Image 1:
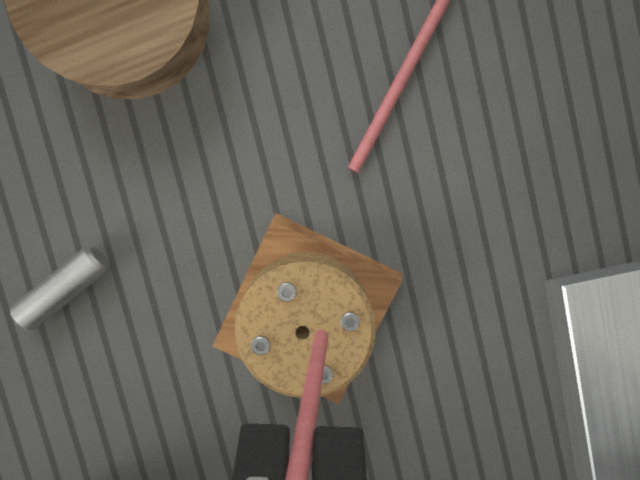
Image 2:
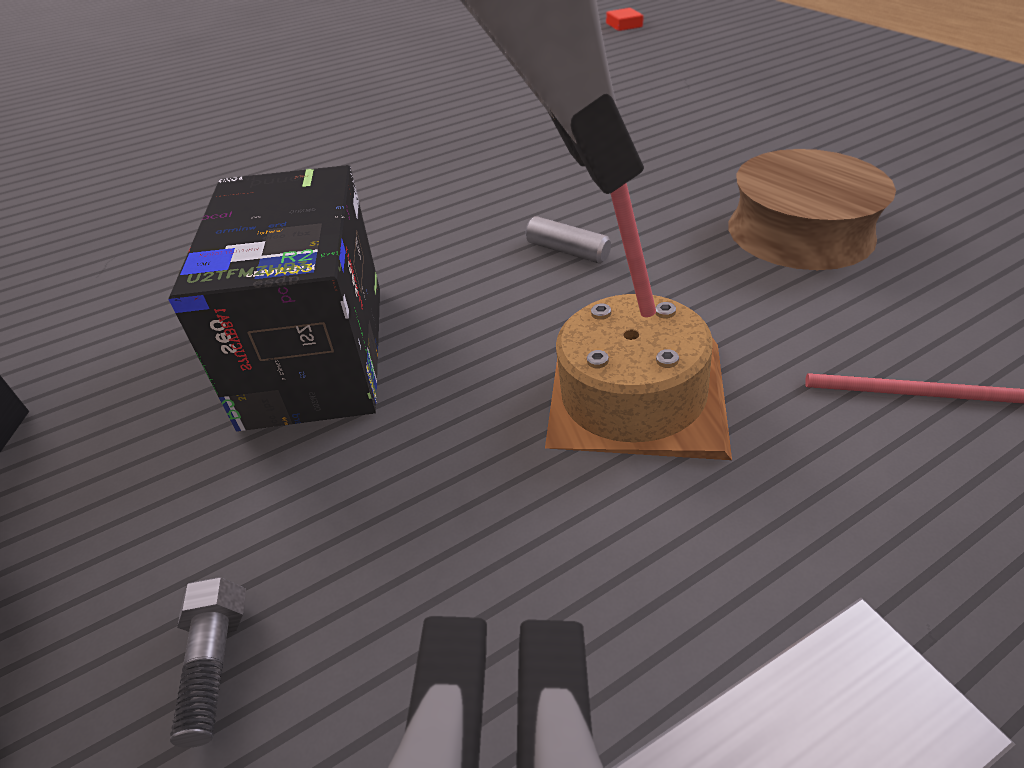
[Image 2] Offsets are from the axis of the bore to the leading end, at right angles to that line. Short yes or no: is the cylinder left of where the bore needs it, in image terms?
No
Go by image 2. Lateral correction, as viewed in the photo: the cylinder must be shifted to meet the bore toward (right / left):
Left
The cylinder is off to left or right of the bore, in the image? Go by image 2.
Right
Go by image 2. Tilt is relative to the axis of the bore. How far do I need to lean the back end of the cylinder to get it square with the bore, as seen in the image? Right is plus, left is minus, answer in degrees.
11°
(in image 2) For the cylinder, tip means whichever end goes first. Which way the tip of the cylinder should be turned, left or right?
It should be turned to the left.
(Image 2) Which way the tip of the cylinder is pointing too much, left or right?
It points too much to the right.
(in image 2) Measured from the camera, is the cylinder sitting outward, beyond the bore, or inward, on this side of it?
Inward
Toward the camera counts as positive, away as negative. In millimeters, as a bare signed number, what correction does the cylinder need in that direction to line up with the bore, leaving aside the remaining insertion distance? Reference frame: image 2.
-4.0
